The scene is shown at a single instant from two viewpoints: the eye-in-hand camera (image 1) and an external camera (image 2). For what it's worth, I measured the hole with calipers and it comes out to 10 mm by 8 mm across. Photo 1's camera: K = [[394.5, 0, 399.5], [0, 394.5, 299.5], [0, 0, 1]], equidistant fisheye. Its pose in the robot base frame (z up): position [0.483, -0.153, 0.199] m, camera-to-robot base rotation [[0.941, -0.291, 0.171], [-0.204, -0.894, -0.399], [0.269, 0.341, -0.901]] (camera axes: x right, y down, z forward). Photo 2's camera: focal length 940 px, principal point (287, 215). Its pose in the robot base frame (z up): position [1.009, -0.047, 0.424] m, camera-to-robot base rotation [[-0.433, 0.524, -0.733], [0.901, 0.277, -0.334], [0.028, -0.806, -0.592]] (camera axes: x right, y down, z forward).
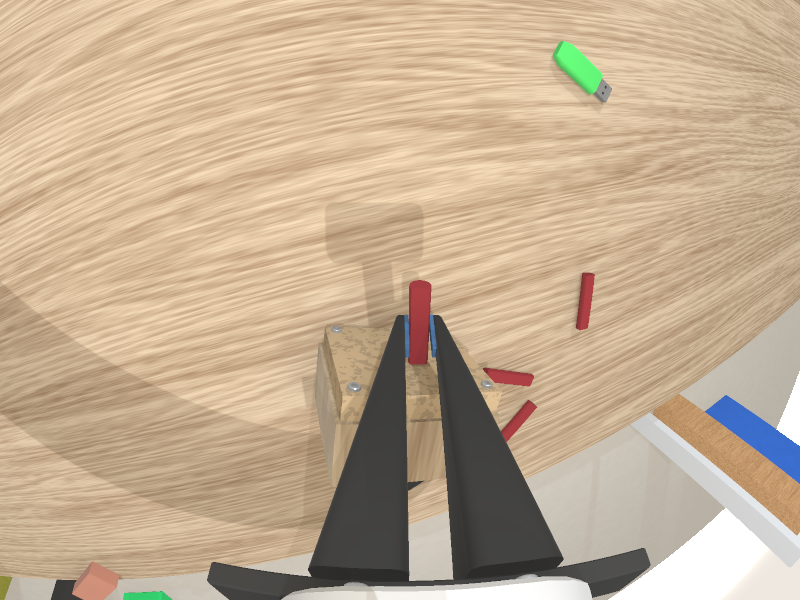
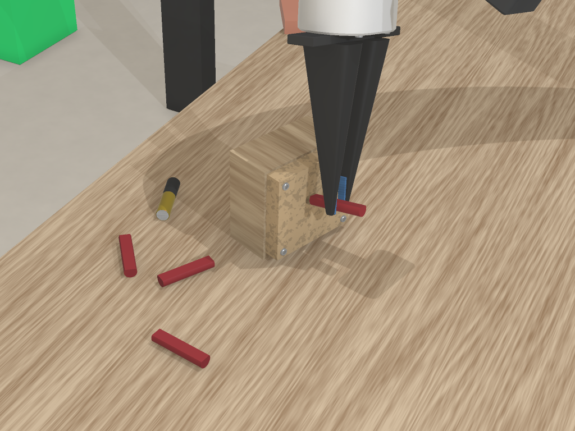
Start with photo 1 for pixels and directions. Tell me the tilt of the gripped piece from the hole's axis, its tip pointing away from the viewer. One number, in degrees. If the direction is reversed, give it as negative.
14.4
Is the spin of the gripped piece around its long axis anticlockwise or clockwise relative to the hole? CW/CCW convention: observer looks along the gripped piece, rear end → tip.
Clockwise
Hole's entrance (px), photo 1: (419, 363)
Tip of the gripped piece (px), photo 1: (417, 360)
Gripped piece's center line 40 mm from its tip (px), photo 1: (420, 286)
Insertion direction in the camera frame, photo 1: [-0.15, 0.94, 0.31]
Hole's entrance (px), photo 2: (310, 197)
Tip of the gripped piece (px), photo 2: (313, 198)
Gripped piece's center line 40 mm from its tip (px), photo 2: (362, 210)
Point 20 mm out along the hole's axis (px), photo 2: (331, 210)
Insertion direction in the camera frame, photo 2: [-0.68, -0.45, 0.58]
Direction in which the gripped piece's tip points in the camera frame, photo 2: [-0.81, -0.21, 0.55]
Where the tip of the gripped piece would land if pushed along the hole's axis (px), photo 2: (311, 197)
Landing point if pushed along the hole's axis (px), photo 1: (417, 363)
